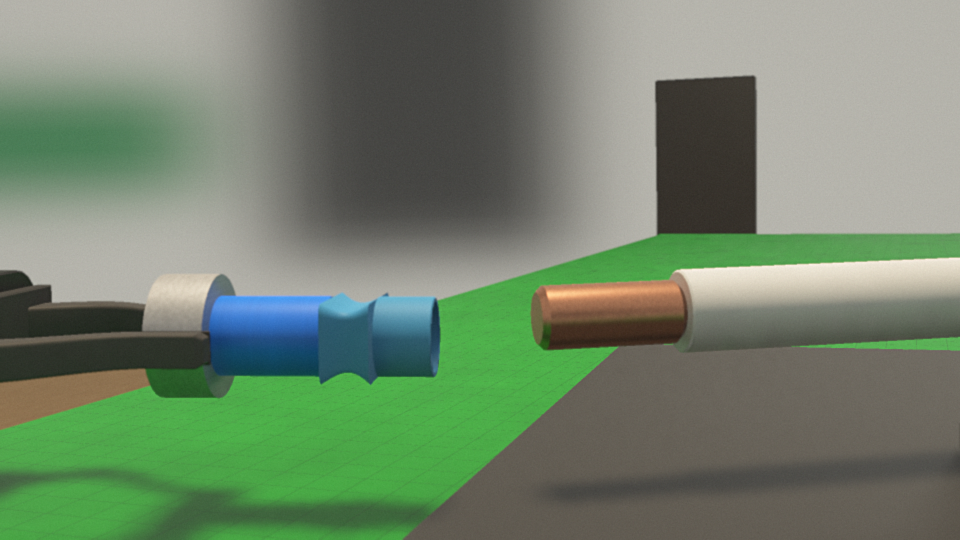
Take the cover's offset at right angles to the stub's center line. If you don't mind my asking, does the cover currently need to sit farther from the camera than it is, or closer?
farther
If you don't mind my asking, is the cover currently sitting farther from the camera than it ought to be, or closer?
closer
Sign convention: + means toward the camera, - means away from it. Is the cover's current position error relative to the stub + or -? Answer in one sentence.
The error is +.
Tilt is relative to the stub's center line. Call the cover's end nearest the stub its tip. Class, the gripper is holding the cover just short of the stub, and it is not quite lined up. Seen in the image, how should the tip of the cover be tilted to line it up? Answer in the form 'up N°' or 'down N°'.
up 3°
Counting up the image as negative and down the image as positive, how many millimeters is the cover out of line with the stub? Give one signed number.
+4 mm
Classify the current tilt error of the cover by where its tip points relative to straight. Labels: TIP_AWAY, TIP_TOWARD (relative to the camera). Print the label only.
TIP_TOWARD
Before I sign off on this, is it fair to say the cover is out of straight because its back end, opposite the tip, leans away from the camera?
Yes
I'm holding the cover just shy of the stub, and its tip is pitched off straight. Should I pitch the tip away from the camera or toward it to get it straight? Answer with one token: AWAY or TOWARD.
AWAY
